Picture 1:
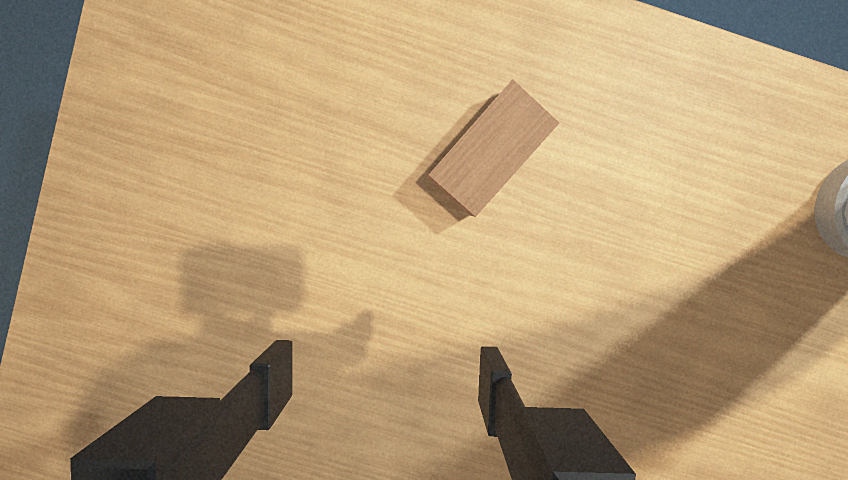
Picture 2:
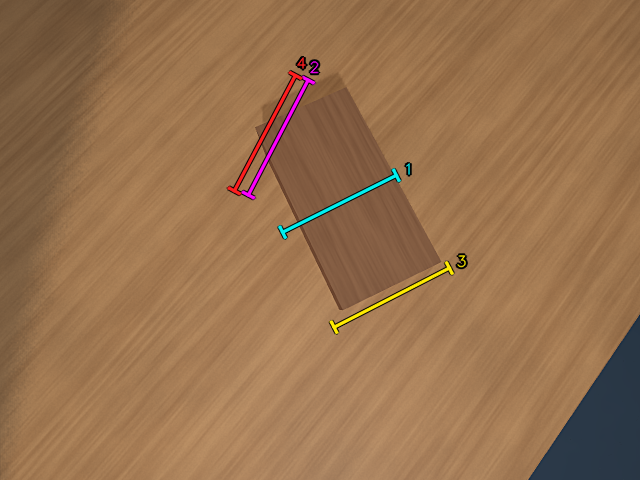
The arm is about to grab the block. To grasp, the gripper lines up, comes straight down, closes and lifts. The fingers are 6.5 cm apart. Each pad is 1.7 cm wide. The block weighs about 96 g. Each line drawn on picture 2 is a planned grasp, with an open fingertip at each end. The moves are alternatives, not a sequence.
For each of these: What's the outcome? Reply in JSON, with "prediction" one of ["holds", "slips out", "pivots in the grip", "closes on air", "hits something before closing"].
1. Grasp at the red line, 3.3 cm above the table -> {"prediction": "slips out"}
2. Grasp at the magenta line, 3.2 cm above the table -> {"prediction": "slips out"}
